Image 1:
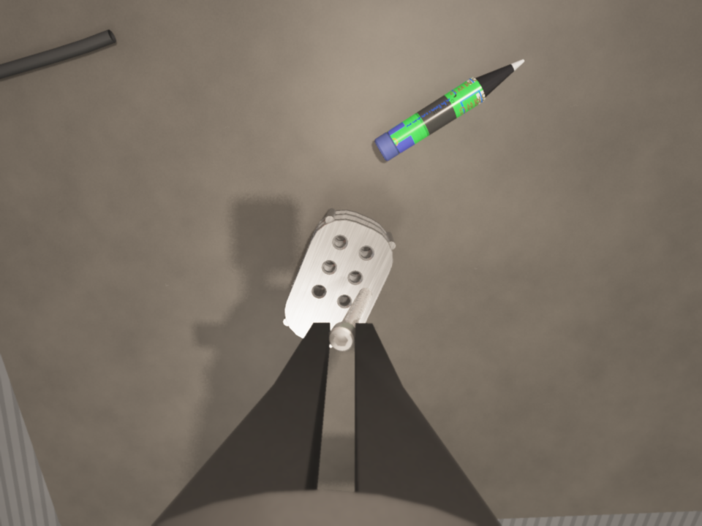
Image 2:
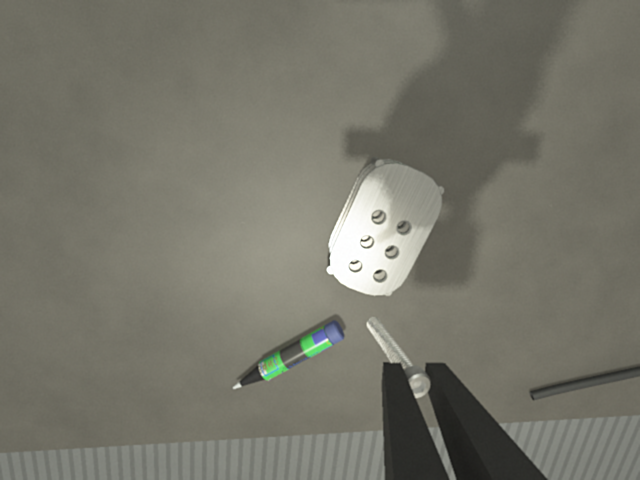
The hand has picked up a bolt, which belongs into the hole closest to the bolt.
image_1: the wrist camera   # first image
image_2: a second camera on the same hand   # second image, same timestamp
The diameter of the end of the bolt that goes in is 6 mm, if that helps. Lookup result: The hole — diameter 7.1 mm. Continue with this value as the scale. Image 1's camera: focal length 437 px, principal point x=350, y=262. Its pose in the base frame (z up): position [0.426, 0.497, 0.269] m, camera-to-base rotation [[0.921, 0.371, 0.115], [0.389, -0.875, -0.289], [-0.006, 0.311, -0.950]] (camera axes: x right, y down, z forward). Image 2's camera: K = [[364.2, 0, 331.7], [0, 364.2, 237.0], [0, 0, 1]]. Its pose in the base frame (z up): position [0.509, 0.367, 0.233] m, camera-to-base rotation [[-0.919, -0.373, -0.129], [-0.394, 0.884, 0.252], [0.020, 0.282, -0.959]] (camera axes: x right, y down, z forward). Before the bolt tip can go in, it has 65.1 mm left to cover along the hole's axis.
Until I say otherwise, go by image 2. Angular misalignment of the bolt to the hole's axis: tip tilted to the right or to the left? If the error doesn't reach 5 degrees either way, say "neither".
Left
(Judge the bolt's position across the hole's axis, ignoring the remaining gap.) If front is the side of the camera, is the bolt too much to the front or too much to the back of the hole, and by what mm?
Too much to the back, 2 mm.
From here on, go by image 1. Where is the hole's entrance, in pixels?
x=366, y=253
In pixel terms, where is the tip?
x=365, y=293
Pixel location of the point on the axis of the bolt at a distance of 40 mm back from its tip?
x=342, y=335
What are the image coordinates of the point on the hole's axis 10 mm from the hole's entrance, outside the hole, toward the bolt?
x=366, y=258
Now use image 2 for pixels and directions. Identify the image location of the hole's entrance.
x=355, y=266
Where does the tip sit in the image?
x=372, y=322
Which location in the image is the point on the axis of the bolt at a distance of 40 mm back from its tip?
x=414, y=381
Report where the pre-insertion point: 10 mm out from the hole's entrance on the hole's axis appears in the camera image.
x=357, y=272
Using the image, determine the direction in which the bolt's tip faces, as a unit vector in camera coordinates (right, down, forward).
[-0.25, -0.27, 0.93]
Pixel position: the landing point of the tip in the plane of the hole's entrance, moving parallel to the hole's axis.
x=359, y=268
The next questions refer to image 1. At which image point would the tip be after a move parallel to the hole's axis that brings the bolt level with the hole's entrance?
x=362, y=251
